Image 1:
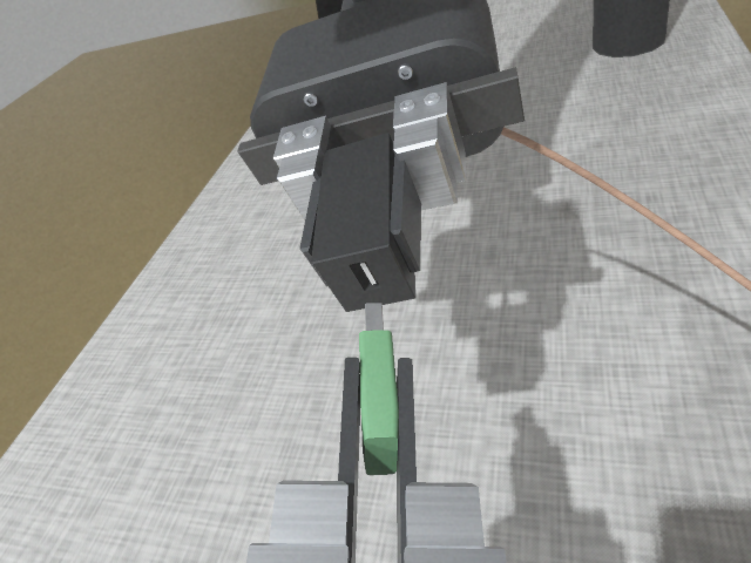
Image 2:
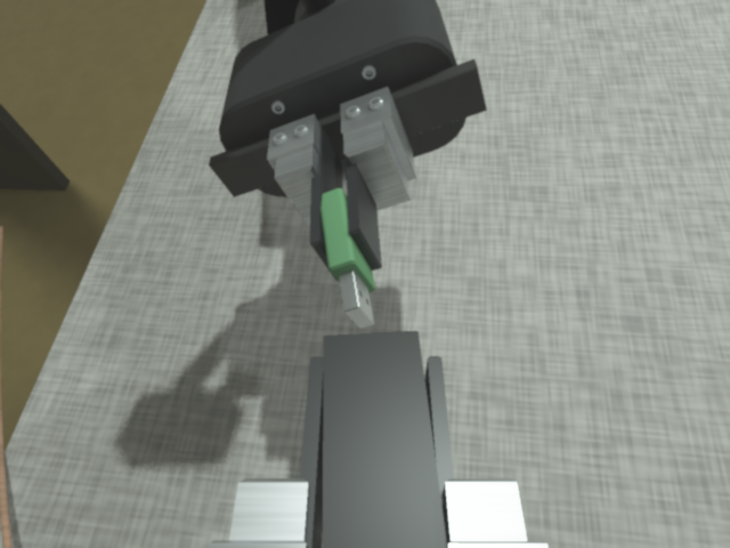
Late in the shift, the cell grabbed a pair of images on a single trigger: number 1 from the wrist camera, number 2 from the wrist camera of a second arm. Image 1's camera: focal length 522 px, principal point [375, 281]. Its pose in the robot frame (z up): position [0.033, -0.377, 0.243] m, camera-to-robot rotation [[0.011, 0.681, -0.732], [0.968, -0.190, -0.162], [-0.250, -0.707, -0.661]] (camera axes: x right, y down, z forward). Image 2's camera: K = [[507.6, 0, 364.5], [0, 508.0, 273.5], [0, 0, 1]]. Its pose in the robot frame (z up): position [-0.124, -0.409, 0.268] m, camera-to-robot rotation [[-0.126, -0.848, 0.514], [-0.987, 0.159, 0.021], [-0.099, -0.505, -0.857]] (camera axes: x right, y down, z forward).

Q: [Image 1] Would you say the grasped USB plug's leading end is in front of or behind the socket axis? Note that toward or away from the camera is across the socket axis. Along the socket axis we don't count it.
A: Behind
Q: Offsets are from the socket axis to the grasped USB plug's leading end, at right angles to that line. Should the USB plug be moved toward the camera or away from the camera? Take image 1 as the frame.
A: toward the camera
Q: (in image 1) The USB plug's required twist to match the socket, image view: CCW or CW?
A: CCW
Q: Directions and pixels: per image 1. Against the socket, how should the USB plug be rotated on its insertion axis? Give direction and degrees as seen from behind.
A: Anticlockwise 20°
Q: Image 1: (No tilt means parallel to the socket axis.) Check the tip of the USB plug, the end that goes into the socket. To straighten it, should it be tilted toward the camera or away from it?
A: Toward the camera
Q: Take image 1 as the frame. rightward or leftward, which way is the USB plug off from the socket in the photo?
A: rightward
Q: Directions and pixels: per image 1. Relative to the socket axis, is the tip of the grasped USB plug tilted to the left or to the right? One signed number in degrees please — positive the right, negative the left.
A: -3
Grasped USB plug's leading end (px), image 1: [373, 318]
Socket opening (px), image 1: [365, 276]
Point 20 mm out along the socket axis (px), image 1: [363, 337]
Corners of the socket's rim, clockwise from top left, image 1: [348, 264], [365, 261], [381, 287], [364, 291]
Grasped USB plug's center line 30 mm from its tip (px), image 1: [378, 416]
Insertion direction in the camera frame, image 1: [0.01, -0.79, 0.62]
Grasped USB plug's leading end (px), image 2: [359, 318]
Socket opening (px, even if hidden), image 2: [368, 354]
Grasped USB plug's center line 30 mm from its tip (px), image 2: [345, 231]
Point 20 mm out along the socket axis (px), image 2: [364, 291]
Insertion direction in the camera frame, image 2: [0.05, 0.77, -0.63]
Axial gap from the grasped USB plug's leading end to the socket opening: 12.7 mm
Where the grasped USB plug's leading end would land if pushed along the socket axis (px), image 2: [361, 359]
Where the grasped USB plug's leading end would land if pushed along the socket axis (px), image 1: [374, 280]
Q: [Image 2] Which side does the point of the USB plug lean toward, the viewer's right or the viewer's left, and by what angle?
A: The viewer's right, 6°
